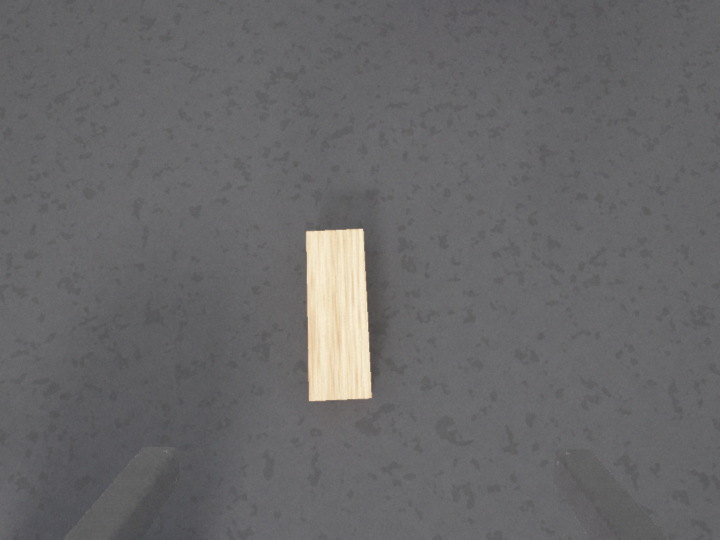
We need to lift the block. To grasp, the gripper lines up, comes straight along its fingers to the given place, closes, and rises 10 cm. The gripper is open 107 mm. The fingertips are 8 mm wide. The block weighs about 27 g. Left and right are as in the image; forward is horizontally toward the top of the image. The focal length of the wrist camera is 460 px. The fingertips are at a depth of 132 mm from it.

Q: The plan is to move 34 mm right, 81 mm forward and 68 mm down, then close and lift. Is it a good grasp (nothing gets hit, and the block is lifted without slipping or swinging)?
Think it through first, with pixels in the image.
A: Open fingertips: (323, 260) and (550, 260)
Their height above the table: 15 mm
Way in: a finger hits the block at (307, 275).
Answer: No
